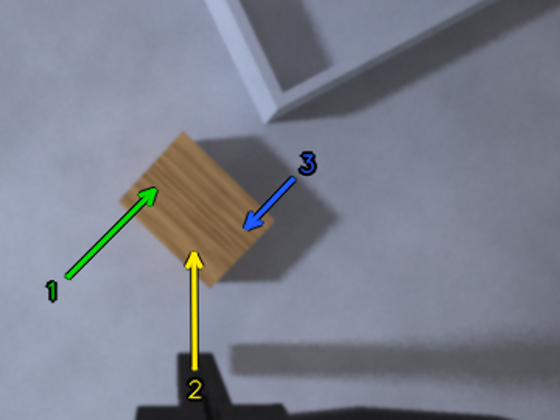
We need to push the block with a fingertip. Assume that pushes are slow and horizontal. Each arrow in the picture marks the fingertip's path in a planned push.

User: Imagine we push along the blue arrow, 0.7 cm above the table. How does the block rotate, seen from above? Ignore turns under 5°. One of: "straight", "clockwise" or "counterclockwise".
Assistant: clockwise
